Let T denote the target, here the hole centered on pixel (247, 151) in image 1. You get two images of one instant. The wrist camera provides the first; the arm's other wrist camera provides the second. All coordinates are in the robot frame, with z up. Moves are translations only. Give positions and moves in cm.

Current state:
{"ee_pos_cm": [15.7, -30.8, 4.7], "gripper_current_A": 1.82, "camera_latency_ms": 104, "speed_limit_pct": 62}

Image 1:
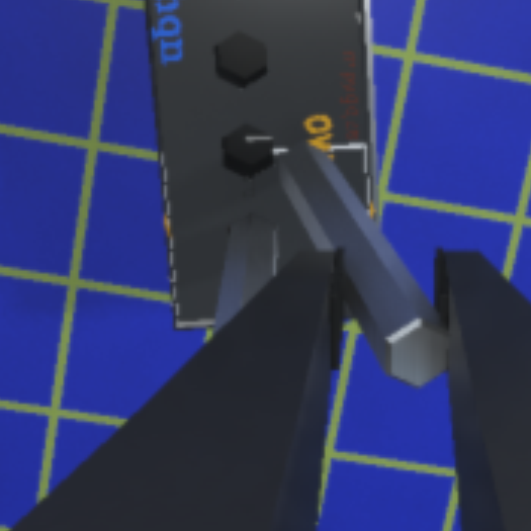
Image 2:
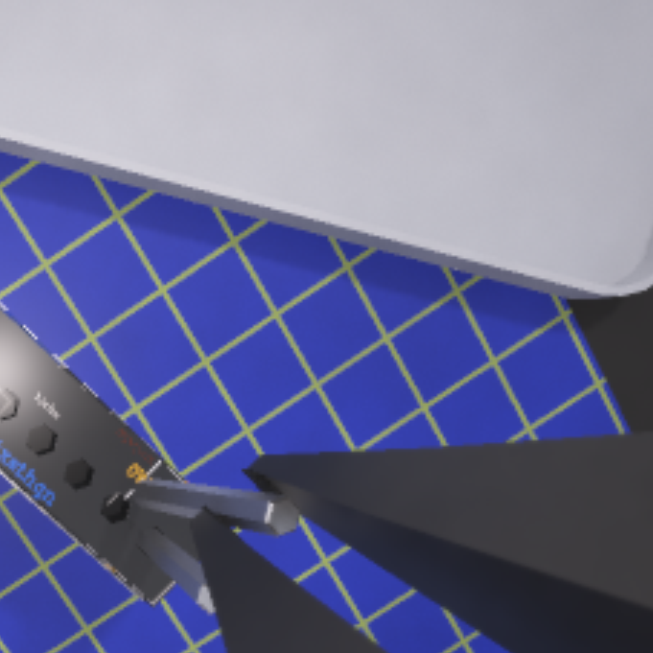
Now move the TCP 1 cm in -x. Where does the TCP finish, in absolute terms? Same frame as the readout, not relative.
[14.7, -30.8, 4.7]
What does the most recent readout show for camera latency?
104 ms
